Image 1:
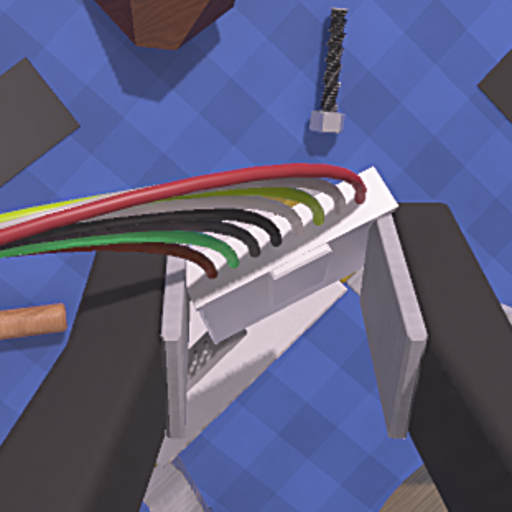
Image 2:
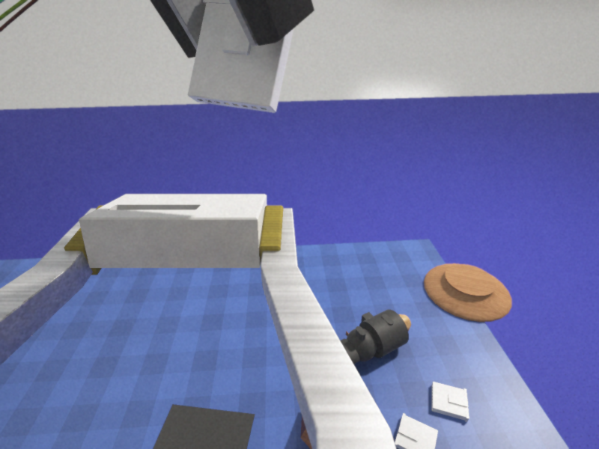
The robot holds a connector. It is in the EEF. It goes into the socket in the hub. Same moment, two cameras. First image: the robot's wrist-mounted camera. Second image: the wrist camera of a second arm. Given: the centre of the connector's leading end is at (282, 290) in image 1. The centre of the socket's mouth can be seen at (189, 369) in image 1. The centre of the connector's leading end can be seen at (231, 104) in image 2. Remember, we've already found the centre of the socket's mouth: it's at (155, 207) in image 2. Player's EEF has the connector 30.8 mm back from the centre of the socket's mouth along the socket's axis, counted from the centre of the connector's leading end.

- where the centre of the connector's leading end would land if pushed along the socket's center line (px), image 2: (237, 204)
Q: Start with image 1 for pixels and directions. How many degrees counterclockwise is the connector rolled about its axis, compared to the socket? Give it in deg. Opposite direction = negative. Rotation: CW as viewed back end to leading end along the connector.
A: -17
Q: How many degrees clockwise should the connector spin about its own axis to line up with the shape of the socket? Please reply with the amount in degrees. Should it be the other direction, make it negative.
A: -17
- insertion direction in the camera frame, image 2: [0.00, 0.94, 0.33]
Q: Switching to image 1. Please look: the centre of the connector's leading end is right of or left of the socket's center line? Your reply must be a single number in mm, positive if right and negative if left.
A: 16.0
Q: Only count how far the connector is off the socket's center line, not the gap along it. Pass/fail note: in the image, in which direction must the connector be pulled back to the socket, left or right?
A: Left
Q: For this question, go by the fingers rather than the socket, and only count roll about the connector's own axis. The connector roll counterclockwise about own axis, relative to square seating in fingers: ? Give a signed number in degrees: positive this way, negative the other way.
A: 27
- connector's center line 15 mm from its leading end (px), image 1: (284, 266)
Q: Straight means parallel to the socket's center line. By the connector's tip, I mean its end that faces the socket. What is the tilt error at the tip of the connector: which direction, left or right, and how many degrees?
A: Right, 3°
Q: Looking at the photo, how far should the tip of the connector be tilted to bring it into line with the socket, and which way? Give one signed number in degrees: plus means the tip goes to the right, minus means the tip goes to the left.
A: -3°
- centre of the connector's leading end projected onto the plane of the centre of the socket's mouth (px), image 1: (269, 268)
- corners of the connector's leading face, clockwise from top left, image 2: (186, 95), (269, 106), (276, 113), (196, 102)
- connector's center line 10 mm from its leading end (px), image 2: (238, 70)
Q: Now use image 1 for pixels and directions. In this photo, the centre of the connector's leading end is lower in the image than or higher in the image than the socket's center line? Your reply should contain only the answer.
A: higher
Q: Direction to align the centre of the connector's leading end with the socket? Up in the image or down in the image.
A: down
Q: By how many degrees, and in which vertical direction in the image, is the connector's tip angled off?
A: 21° down
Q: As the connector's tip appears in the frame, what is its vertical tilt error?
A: Tip tilted down
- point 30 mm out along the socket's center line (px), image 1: (182, 414)
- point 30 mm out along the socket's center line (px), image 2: (140, 107)
